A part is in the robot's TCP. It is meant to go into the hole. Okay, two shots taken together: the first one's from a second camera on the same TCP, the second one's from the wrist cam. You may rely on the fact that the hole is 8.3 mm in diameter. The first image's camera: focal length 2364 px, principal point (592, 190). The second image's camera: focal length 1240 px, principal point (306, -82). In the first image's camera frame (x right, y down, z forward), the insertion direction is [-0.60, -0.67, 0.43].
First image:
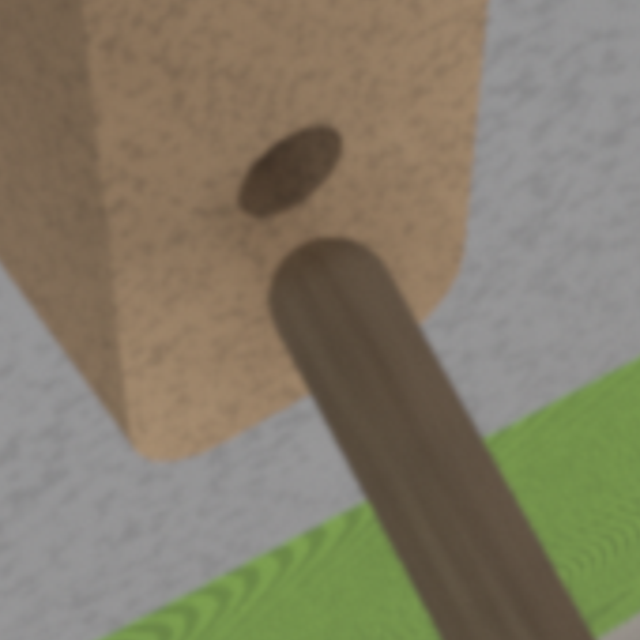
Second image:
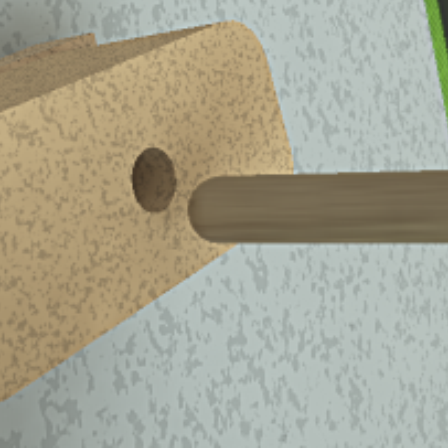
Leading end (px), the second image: (192, 210)
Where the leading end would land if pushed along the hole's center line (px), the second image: (150, 213)
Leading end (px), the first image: (304, 248)

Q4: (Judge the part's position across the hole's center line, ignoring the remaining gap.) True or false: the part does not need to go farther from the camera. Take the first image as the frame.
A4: False
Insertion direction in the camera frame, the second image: [-0.81, 0.19, 0.56]
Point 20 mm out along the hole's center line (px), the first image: (465, 383)
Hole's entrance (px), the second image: (154, 179)

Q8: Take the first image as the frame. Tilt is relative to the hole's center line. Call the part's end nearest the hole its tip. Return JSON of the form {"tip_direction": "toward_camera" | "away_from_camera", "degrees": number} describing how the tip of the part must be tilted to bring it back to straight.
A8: {"tip_direction": "away_from_camera", "degrees": 6.7}

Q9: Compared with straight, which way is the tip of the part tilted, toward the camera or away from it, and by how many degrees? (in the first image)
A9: Toward the camera, 6.7°
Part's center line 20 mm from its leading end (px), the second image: (341, 208)
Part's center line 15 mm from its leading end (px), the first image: (412, 446)

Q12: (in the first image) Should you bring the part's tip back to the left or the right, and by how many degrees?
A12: The left, 9.5°

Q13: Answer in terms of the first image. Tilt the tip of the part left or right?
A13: Left

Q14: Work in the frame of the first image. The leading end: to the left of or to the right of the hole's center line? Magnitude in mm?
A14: Left, 2.5 mm
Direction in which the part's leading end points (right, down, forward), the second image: [-0.91, 0.11, 0.41]
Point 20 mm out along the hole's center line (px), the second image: (278, 167)
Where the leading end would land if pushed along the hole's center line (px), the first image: (244, 174)
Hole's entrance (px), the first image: (291, 172)
